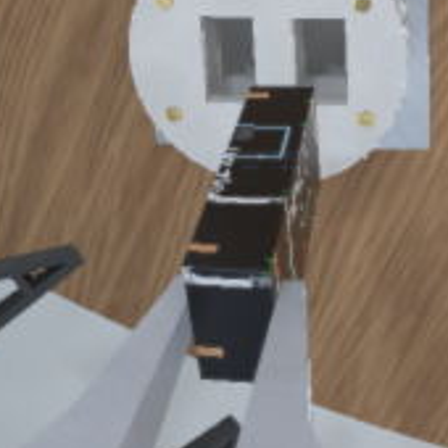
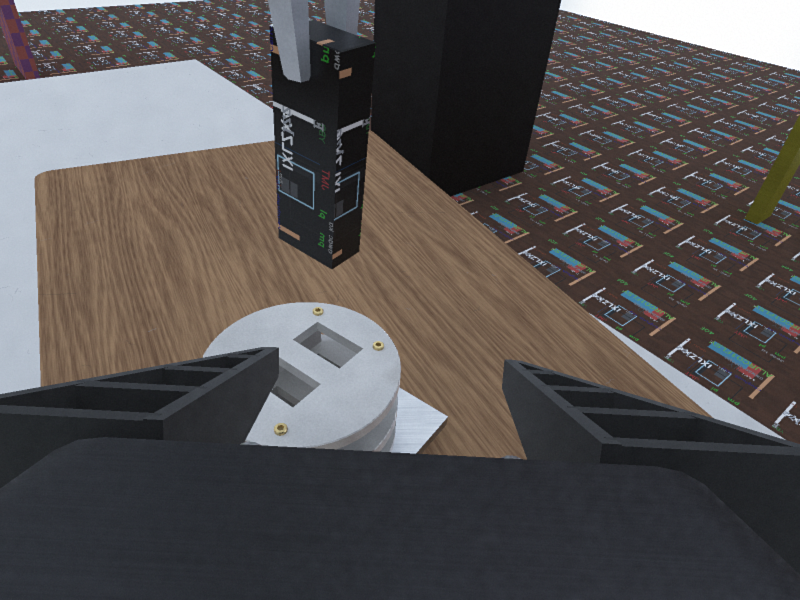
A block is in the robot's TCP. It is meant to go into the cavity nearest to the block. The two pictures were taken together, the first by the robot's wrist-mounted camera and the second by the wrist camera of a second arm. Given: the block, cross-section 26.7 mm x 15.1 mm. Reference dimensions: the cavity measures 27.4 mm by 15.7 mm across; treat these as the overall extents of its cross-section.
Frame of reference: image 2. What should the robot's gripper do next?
Swing the block's back end 2 degrees to the left and 3 degrees further from the camera, pivoting on its tip. Move the block 2.4 mm to the right and 2.0 mm further from the camera. Then push it straight in.

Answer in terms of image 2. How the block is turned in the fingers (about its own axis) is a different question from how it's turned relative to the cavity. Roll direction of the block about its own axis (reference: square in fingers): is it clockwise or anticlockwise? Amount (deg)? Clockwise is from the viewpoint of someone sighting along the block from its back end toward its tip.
0 degrees
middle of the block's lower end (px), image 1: (286, 134)
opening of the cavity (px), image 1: (319, 62)
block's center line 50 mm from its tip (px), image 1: (254, 252)
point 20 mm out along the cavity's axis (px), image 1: (313, 87)
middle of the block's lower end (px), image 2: (318, 245)
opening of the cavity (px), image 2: (327, 344)
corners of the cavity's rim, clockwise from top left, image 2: (292, 339), (317, 321), (363, 348), (339, 368)
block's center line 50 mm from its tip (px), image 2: (321, 115)
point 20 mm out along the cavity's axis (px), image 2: (327, 309)
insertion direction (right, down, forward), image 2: [-0.06, 0.78, 0.62]
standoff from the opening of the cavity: 52.6 mm
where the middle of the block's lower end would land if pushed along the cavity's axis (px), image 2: (322, 347)
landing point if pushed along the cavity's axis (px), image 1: (309, 61)

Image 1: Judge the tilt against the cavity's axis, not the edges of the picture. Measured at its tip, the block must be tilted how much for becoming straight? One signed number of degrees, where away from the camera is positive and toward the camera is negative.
+4°
